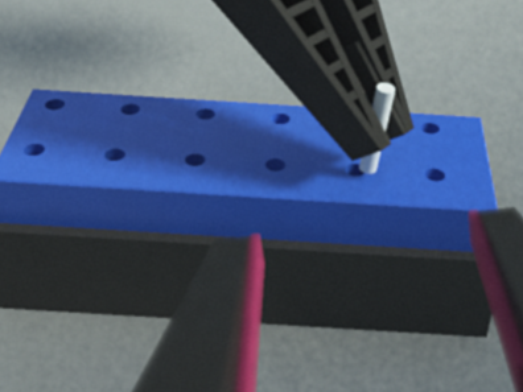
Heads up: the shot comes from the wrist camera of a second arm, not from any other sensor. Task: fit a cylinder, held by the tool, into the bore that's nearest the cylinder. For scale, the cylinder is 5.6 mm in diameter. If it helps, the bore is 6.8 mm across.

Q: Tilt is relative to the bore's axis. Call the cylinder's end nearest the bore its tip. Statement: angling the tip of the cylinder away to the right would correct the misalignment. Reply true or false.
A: true
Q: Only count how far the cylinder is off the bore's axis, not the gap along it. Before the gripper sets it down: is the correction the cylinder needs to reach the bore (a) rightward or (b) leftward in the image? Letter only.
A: b
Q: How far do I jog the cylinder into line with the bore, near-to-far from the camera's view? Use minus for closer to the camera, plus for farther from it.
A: +2.3 mm
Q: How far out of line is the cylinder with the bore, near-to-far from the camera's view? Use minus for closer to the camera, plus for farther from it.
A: -2.3 mm
